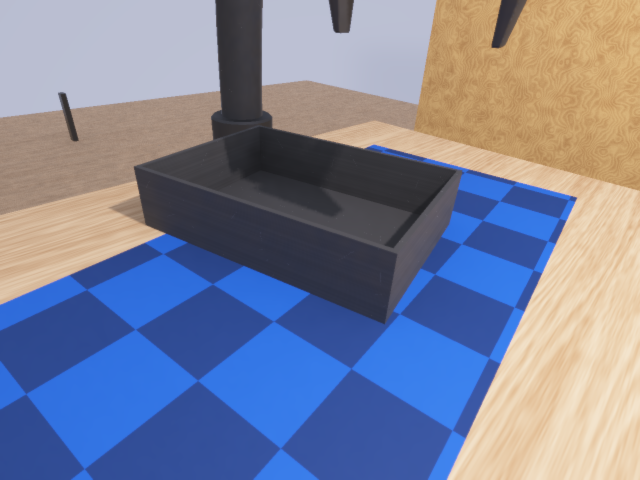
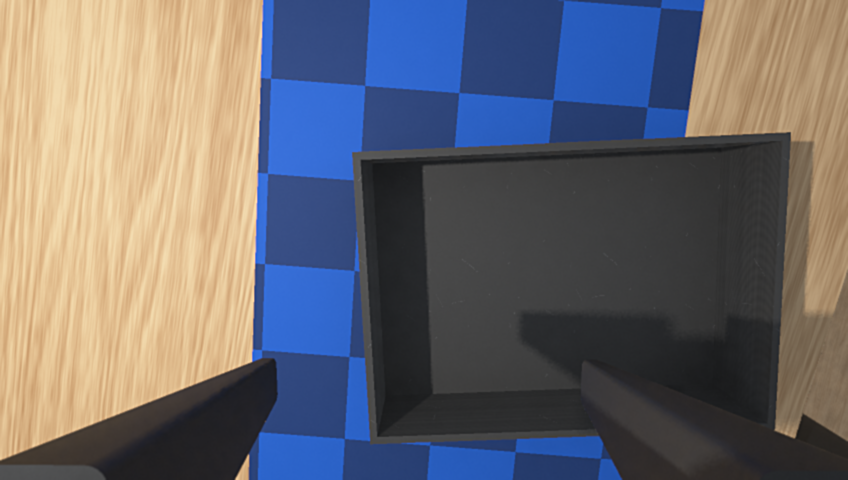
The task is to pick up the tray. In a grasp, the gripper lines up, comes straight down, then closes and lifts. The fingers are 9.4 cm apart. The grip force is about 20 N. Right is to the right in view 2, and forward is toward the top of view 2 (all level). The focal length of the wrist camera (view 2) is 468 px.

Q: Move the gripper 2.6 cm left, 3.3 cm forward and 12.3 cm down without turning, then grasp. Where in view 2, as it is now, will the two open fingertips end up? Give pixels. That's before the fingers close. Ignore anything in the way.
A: (299, 230) and (466, 231)

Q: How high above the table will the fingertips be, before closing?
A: 2.9 cm

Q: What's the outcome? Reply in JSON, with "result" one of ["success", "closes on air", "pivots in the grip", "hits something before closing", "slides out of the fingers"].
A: {"result": "success"}
